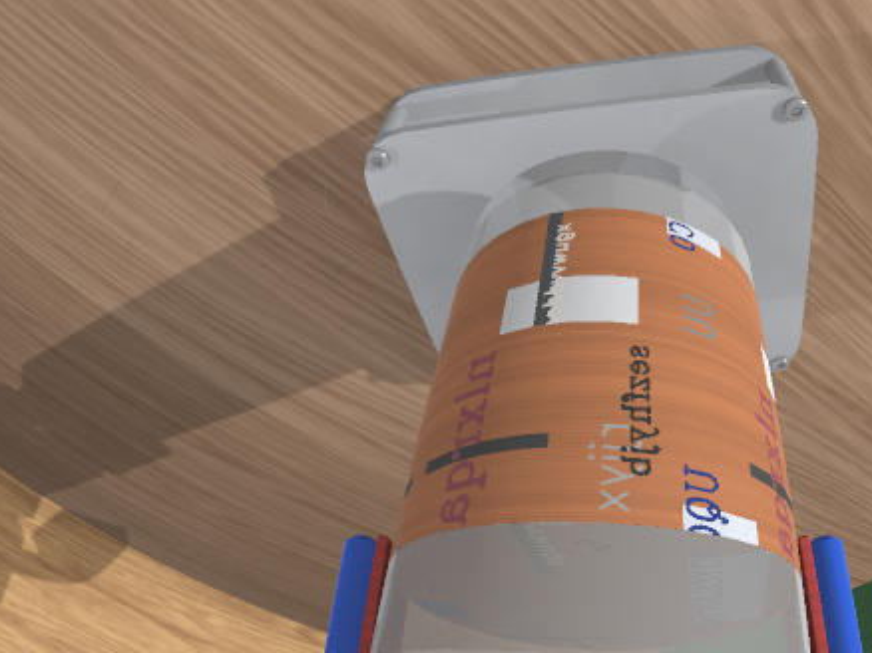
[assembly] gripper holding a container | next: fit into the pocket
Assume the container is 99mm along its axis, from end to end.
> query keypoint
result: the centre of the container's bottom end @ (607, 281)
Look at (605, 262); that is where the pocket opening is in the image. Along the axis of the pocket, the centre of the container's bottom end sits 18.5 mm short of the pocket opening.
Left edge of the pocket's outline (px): (474, 263)
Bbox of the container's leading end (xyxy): [476, 173, 738, 364]
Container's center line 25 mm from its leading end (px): (603, 375)
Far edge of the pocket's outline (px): (607, 347)
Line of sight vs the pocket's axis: 42°
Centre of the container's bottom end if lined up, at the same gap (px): (606, 317)
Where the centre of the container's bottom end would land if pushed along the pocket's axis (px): (606, 226)
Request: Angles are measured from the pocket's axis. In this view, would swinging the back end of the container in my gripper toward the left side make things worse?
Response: Yes
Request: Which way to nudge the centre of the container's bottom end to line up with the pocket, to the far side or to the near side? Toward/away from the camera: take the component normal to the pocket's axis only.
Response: Far side
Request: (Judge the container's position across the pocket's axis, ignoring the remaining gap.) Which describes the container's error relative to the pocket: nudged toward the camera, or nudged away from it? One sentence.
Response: It's nudged toward the camera.
